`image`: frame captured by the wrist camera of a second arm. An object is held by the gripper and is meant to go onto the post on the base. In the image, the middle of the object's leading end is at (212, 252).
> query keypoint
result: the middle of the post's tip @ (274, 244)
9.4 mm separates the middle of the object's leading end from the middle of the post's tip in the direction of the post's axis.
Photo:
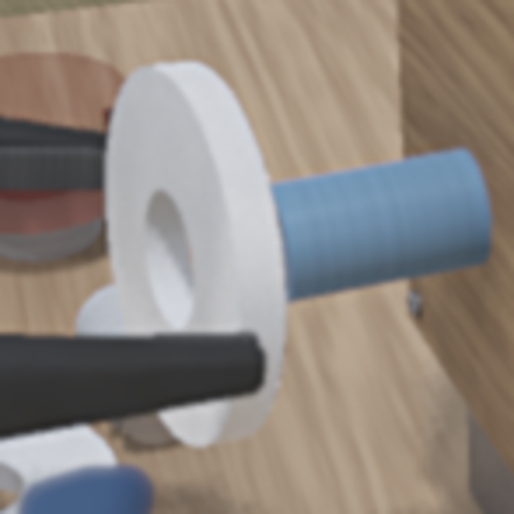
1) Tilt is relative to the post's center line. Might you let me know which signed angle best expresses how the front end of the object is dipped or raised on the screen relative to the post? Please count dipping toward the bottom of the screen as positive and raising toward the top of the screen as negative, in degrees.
+3°
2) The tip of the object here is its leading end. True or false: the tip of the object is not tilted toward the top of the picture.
True
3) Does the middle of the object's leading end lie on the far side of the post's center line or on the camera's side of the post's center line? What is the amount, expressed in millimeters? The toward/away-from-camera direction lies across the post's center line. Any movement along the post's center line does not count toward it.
Unclear from this view: probably between 11.0 mm to the camera's side and 1.0 mm to the camera's side. A closer look or another angle would help.
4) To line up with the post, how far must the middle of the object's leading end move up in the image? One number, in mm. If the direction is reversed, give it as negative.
-0.5
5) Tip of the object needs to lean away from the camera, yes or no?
No
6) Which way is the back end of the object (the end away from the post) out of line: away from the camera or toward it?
Toward it
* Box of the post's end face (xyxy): [258, 185, 292, 303]
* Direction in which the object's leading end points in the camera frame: [0.87, -0.16, 0.46]
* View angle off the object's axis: 70 degrees
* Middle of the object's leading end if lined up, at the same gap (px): (207, 257)
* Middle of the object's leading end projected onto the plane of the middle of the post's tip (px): (280, 239)
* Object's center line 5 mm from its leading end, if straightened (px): (175, 259)
